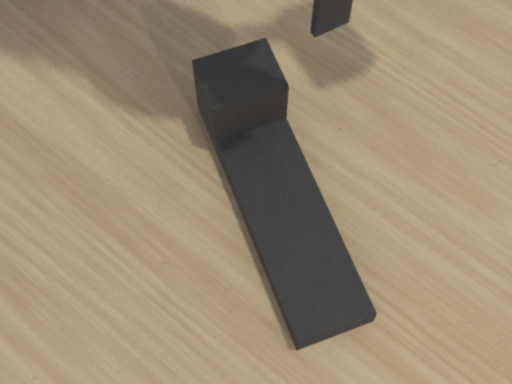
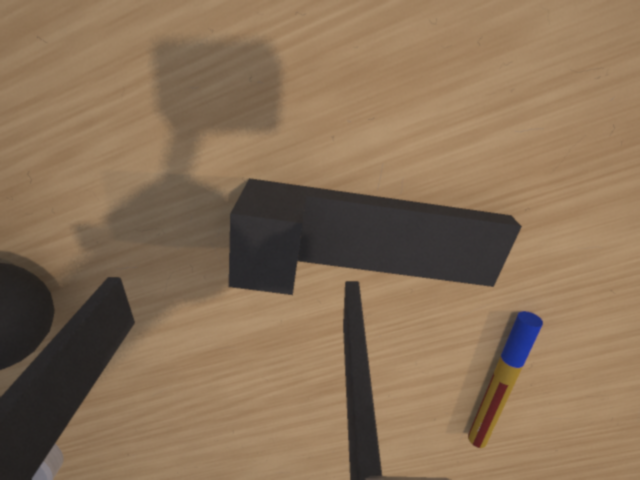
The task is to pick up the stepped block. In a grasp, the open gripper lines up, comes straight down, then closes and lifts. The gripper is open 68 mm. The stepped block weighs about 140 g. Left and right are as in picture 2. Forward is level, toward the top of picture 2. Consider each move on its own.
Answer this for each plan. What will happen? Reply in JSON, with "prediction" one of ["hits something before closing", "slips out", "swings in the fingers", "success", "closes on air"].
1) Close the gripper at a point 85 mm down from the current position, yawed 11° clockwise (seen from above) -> {"prediction": "success"}
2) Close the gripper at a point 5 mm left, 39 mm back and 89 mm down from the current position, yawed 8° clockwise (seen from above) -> {"prediction": "success"}
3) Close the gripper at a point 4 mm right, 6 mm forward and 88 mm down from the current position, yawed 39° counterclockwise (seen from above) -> {"prediction": "hits something before closing"}
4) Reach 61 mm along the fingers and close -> {"prediction": "closes on air"}
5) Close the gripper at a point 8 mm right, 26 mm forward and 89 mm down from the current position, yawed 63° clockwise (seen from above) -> {"prediction": "hits something before closing"}
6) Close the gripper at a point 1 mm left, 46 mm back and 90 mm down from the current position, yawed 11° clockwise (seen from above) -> {"prediction": "success"}
